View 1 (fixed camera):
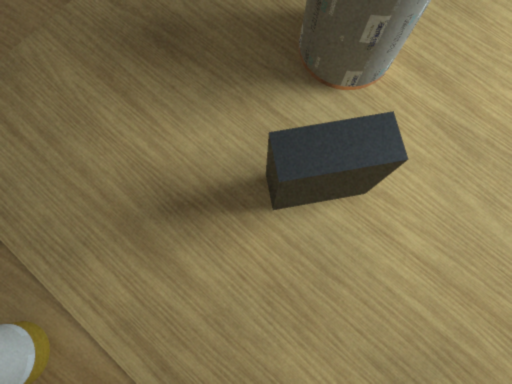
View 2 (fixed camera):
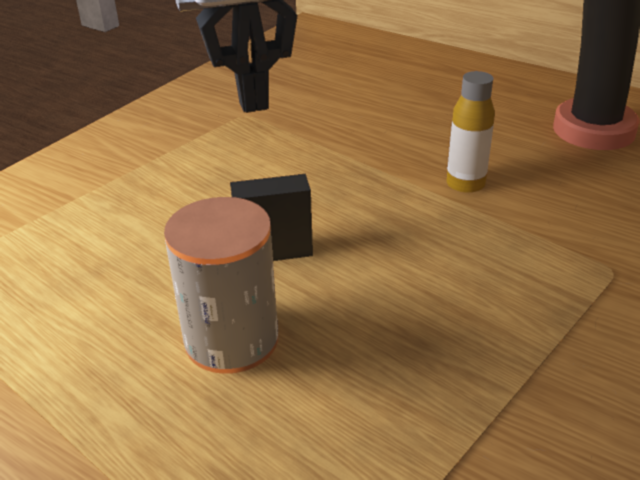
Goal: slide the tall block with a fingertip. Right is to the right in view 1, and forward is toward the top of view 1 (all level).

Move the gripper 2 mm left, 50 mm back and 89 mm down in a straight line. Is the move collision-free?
Yes.
